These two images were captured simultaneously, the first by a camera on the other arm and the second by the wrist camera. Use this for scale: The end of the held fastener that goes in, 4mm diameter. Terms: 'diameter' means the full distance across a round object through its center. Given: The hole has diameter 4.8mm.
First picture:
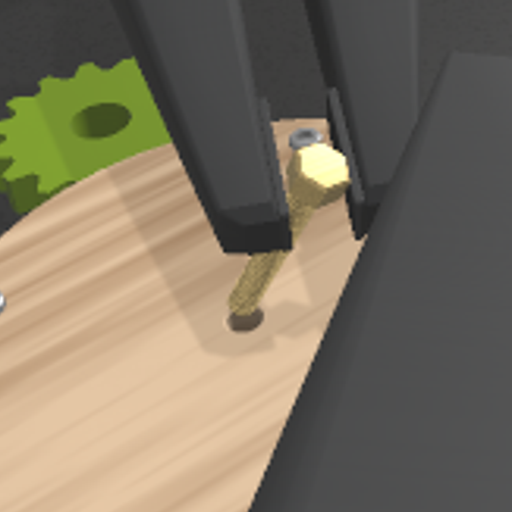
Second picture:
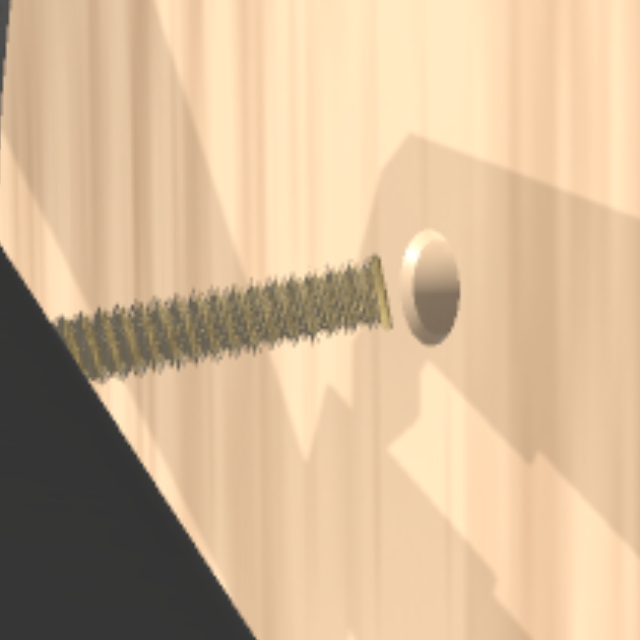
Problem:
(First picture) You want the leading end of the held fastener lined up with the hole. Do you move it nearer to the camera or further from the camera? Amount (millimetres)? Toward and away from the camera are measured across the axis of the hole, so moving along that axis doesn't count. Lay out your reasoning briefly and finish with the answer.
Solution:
The first picture: tip at [240, 304], hole at [243, 318]
The second picture: tip at [385, 291], hole at [429, 288]
Let g be the gap along the axis, d the offset away from the first picture's camera, and s the offset to the right in the first picture
s ≈ 0.0 mm
In the first picture it looks 1.9 mm out along the axis: 0.72 g + 0.69 d = 1.9
In the second picture it looks 2.1 mm out along the axis: 0.87 g - 0.43 d + 0.25 s = 2.1
Solving: g = 2.5 mm, d = 0.2 mm
Final answer: Nearer, 0.2 mm

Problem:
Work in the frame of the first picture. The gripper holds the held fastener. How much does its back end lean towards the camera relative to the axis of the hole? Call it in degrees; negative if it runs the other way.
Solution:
20

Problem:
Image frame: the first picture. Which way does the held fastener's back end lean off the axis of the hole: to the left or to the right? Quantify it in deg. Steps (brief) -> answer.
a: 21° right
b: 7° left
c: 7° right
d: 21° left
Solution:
Tip at [240, 304]
30 mm back along its center line: [316, 178]
If it were straight, that would be at [209, 120]
The difference has a component of 93.6 px to the right
At about 8.59 px/mm, that's 93.6 / 8.59 = 10.9 mm
Its back end leans asin(10.9 / 30) = 21° that way, so its tip points to the left
Final answer: a
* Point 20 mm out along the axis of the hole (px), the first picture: [223, 203]
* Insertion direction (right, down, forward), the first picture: [-0.01, 0.81, 0.59]
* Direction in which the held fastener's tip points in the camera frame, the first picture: [-0.44, 0.58, 0.68]
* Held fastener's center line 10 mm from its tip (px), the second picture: [183, 330]
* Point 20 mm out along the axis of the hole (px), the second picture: [49, 303]
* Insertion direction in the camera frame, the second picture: [0.96, -0.05, 0.28]
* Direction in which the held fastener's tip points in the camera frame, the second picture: [0.96, -0.18, -0.21]
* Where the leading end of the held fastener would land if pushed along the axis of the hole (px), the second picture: [430, 289]
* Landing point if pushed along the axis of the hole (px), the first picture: [243, 317]
